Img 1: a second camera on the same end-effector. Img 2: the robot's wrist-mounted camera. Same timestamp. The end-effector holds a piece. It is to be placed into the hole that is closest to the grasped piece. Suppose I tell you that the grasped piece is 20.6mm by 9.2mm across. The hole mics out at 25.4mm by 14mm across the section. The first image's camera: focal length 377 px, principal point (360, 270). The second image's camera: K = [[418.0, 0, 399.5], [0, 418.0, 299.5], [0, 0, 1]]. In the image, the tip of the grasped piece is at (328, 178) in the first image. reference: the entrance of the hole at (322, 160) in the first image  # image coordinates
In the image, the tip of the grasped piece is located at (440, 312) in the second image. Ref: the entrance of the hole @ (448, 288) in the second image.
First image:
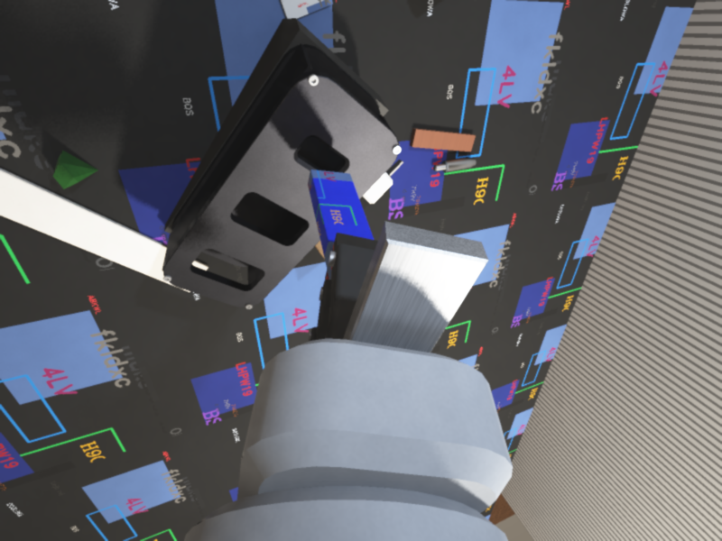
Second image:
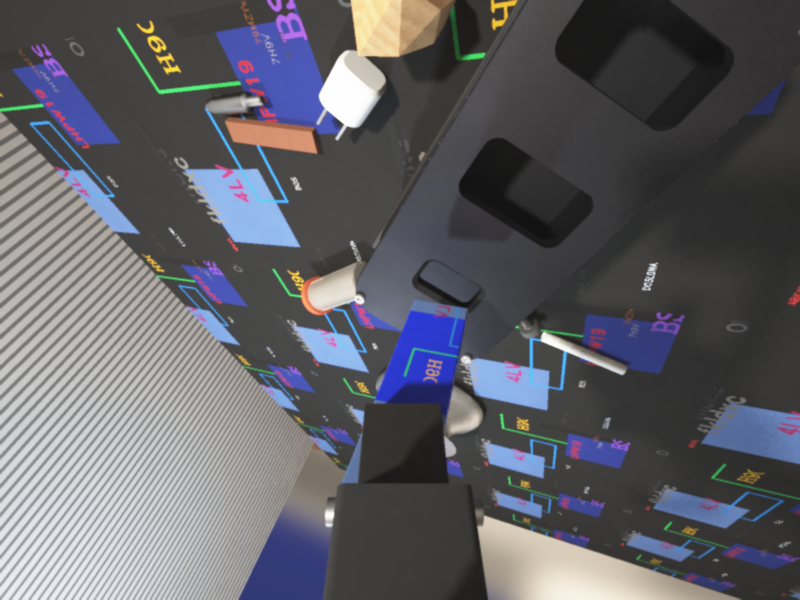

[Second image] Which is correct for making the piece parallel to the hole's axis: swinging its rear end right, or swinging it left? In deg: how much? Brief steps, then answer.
Tip at (440, 312)
30 mm back along its center line: (424, 366)
If it were straight, that would be at (427, 369)
The difference has a component of 3.3 px left
At about 3.07 px/mm, that's 3.3 / 3.07 = 1.1 mm
Its rear end leans asin(1.1 / 30) = 2° that way, so its tip points right
So: right, 2 degrees

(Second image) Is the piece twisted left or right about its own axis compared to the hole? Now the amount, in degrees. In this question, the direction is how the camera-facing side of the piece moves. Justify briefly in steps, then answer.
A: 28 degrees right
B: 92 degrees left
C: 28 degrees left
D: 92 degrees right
Across its tip, its midline runs from (416, 308) to (465, 316)
Matched to the hole, that would run from (419, 299) to (461, 325)
So it's rolled about 28° left
So: C

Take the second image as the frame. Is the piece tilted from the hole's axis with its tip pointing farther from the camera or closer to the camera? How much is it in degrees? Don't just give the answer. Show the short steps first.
If it were straight, the piece would be seen about 40° from end-on
It's seen about 37° from end-on
Its rear end leans 40 - 37 = 3° closer to the camera, so its tip points farther from the camera
So: farther, 3 degrees
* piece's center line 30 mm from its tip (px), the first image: (340, 217)
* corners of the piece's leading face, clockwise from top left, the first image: (311, 170), (348, 173), (345, 186), (308, 183)
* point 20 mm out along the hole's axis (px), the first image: (328, 180)
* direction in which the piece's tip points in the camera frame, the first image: [-0.23, -0.74, 0.64]
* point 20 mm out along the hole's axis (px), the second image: (441, 318)
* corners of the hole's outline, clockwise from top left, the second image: (431, 261), (483, 292), (464, 313), (414, 283)
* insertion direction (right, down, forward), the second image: [0.22, -0.60, 0.77]
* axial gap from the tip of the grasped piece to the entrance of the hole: 17.1 mm
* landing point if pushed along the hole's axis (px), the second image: (446, 287)
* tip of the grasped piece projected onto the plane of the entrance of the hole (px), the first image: (324, 161)

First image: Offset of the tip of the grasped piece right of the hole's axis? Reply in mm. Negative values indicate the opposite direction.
+0.7

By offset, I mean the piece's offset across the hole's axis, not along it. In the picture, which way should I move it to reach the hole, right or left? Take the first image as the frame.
left
